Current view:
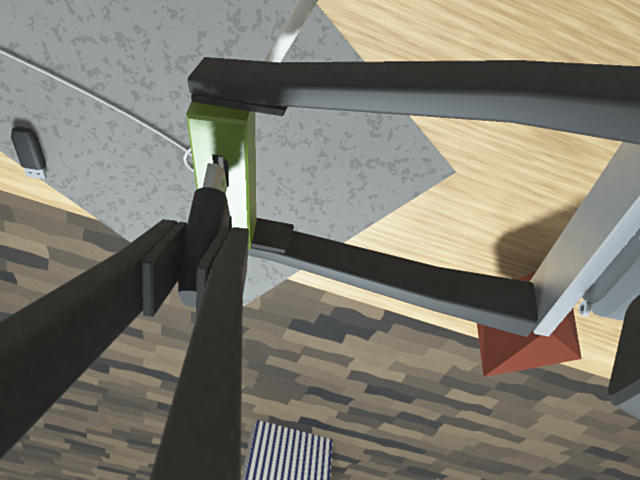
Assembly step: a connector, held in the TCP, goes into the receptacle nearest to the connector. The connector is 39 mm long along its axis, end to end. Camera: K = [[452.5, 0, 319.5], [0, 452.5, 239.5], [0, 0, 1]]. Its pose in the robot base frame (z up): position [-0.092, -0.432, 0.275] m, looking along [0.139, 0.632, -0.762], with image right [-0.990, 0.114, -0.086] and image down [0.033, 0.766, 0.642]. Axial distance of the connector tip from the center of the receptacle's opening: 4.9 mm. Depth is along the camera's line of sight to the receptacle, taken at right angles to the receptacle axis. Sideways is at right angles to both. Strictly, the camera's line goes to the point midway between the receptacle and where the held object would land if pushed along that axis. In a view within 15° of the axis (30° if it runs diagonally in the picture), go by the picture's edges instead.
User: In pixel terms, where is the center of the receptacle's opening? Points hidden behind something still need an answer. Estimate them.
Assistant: x=221, y=173
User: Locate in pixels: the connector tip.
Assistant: x=218, y=177
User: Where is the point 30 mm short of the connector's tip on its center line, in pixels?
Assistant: x=199, y=269
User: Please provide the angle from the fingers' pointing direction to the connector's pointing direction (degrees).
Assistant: 42°
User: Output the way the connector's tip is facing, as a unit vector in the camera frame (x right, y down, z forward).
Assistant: [0.06, -0.88, 0.47]
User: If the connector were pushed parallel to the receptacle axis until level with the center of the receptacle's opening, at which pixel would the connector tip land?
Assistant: x=221, y=166
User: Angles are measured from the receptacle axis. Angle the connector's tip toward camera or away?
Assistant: away
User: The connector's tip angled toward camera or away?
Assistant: toward
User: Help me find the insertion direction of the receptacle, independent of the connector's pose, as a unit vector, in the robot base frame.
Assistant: [0.01, -0.15, -0.99]
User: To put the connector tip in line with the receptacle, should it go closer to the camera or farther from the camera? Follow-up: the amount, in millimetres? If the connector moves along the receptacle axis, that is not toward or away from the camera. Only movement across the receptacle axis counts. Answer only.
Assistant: farther, 3 mm
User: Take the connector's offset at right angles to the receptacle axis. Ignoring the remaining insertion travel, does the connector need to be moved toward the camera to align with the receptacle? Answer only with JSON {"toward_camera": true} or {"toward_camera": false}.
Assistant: {"toward_camera": false}
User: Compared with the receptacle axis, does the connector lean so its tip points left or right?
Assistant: left
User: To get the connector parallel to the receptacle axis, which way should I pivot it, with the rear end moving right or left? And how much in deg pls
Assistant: left, 5°
